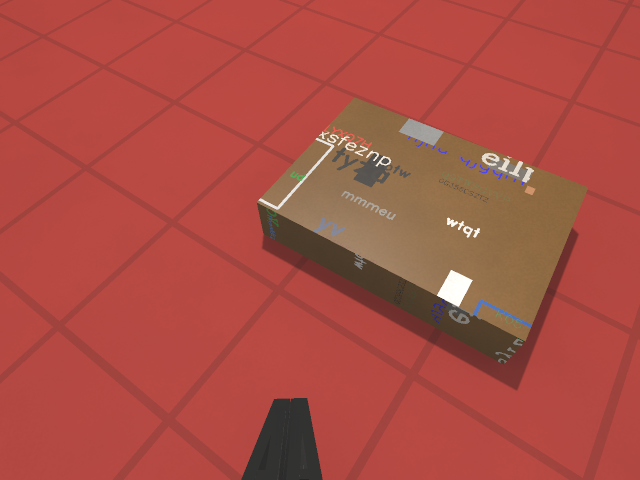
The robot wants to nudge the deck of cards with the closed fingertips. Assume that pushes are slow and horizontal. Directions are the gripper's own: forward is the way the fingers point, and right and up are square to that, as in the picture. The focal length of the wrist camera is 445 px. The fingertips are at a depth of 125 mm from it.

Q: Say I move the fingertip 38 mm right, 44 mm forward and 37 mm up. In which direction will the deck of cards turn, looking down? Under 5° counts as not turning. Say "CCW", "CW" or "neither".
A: neither
